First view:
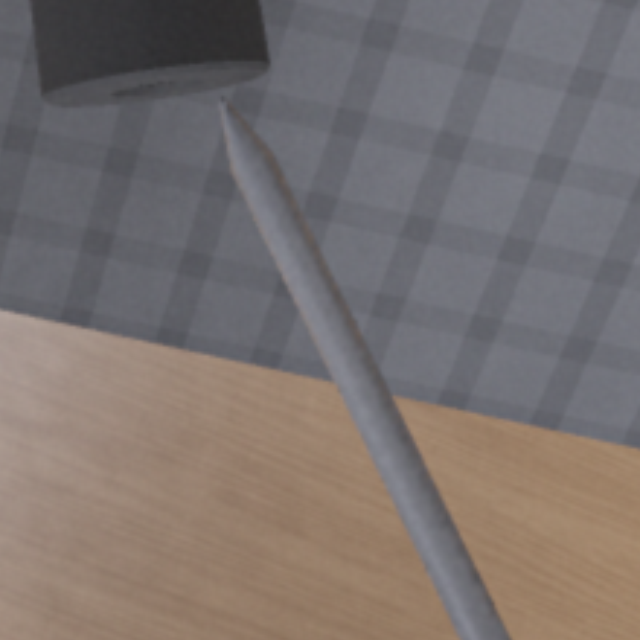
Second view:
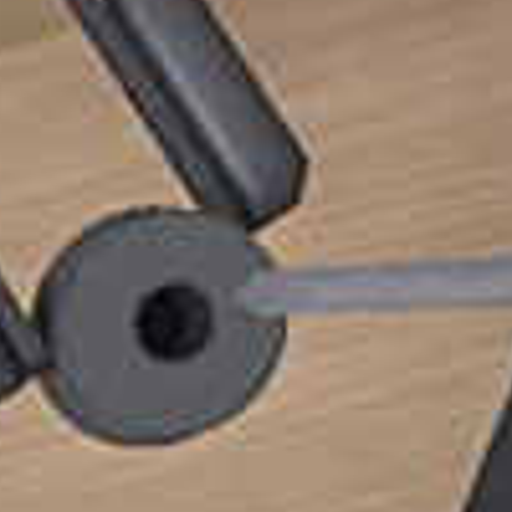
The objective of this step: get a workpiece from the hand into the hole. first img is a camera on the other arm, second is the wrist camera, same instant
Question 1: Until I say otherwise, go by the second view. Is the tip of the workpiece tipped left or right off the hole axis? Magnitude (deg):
Left, 22°
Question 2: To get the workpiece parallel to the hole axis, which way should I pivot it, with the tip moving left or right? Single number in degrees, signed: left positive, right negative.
-22
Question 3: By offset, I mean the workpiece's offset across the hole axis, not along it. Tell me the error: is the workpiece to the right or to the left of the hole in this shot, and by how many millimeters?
To the right, 4 millimeters
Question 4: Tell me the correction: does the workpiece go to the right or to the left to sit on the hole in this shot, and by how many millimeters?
To the left, 4 millimeters
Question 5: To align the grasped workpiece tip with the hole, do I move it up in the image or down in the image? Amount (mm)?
Down, 2 mm
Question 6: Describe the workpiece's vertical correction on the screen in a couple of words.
Move it down
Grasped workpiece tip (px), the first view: [221, 98]
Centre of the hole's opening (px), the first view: [157, 88]
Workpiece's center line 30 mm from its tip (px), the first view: [435, 536]
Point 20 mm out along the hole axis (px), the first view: [204, 425]
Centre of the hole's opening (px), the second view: [175, 322]
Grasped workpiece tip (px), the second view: [234, 294]
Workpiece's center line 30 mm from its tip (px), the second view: [476, 282]
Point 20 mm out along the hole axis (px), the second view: [199, 318]
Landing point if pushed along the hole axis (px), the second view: [233, 295]
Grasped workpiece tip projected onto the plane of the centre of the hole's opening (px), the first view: [218, 80]
